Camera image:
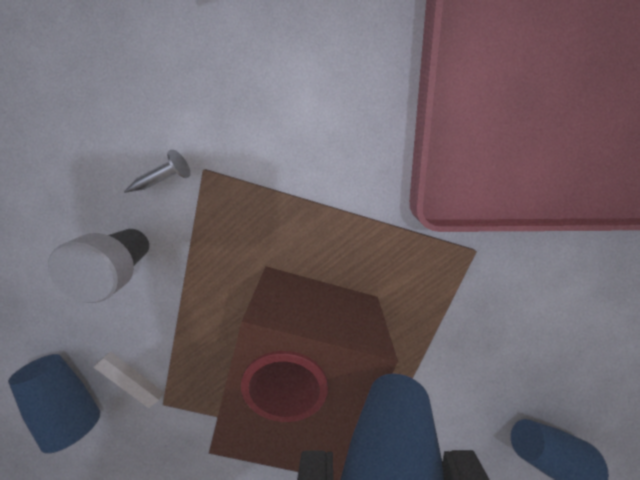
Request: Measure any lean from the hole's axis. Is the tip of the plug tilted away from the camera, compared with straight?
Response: Yes
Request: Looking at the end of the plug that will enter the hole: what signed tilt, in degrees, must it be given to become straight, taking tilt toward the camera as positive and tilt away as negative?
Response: 2°
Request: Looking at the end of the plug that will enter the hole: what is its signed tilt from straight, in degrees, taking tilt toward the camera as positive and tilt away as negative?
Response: -2°
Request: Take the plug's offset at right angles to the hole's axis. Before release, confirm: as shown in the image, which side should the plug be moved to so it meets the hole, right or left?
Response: Left
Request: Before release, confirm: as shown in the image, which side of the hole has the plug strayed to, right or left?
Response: Right
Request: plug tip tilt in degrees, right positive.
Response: 16
